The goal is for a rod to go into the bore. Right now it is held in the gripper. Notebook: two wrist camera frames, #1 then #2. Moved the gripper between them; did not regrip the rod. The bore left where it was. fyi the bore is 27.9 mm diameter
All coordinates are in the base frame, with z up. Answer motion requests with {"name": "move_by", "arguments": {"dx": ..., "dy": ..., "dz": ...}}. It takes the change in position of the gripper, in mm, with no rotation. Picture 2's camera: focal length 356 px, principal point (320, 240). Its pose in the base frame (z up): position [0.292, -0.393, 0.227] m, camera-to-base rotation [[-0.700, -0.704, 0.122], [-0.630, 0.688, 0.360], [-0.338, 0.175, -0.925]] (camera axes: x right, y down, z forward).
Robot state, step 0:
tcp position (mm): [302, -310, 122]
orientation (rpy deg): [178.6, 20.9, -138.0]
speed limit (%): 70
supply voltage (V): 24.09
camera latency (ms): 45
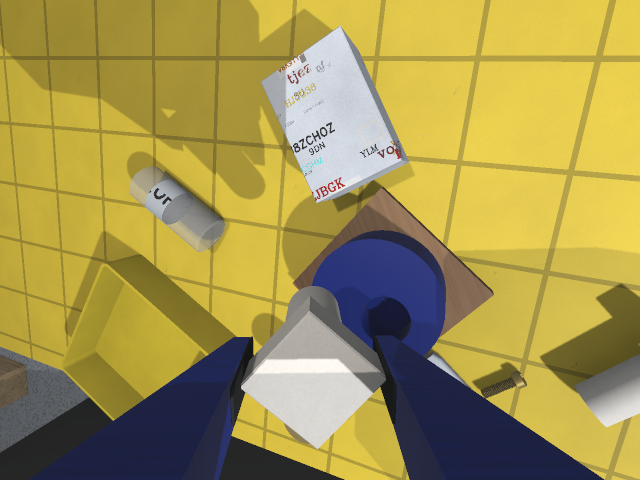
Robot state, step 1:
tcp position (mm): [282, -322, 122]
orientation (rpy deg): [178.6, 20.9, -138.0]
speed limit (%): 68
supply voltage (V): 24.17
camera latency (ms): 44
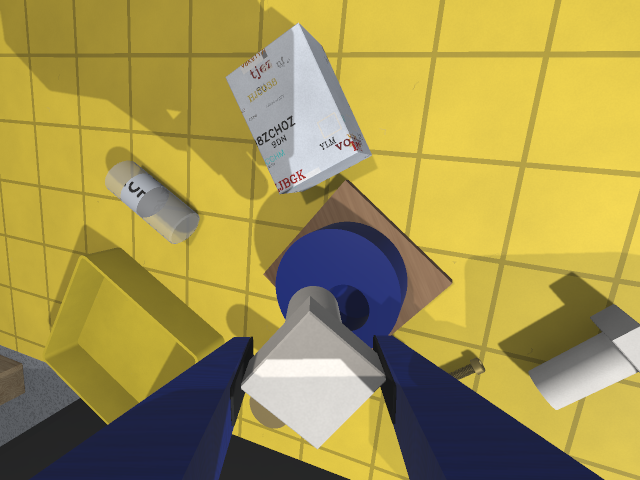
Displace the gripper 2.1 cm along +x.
{"name": "move_by", "arguments": {"dx": 21, "dy": 0, "dz": 0}}
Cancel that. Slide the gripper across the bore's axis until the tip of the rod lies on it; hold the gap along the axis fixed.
{"name": "move_by", "arguments": {"dx": -12, "dy": 12, "dz": 0}}
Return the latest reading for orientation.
[178.6, 20.9, -138.0]
